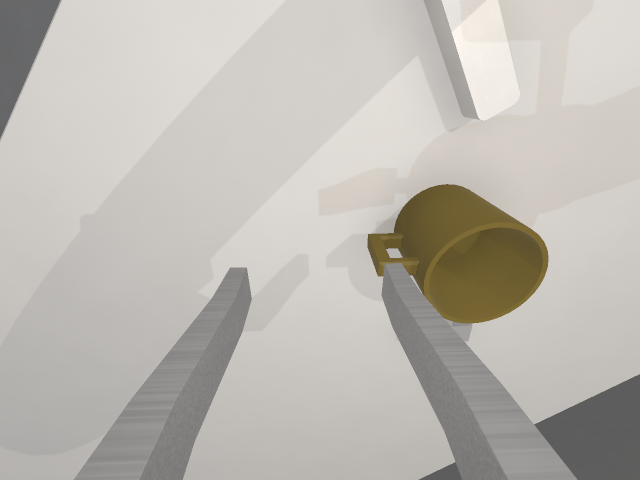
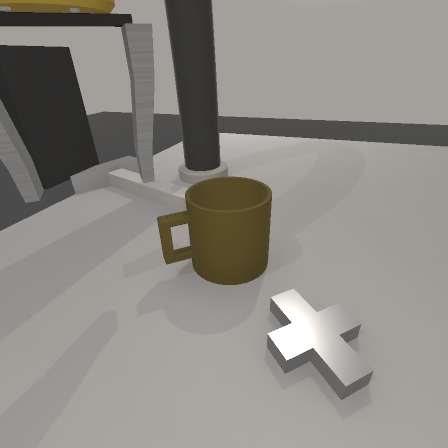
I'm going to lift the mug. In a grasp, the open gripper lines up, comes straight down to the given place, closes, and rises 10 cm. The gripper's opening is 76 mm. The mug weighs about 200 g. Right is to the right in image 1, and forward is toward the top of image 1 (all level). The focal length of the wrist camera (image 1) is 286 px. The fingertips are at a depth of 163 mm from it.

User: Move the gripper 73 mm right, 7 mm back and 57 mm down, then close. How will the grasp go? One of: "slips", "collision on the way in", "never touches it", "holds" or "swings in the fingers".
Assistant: holds

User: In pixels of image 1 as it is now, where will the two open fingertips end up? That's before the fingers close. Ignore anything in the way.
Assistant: (360, 245) and (460, 242)

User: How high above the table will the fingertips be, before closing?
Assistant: 42 mm
